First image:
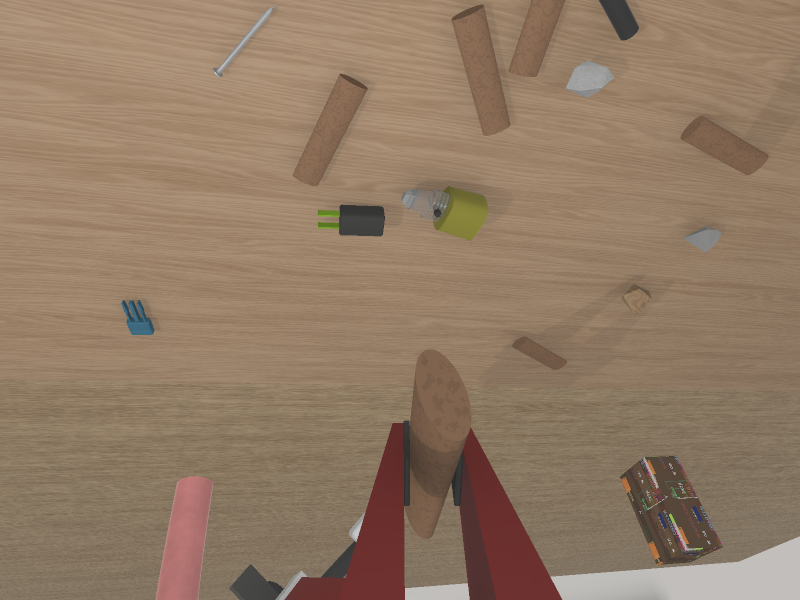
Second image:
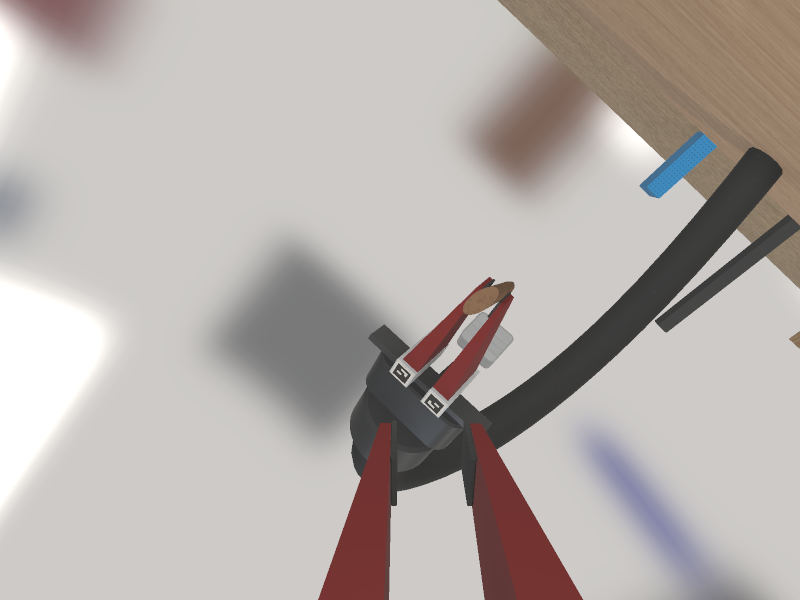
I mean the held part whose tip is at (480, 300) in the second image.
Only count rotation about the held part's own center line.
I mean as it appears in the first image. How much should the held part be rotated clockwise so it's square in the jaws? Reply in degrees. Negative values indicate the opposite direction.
+15
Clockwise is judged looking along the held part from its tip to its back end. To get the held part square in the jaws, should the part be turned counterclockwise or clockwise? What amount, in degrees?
15 degrees counterclockwise
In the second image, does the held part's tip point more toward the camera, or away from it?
toward
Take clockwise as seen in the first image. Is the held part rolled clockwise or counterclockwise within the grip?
counterclockwise
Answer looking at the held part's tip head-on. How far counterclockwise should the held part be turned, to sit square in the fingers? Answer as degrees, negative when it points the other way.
+15
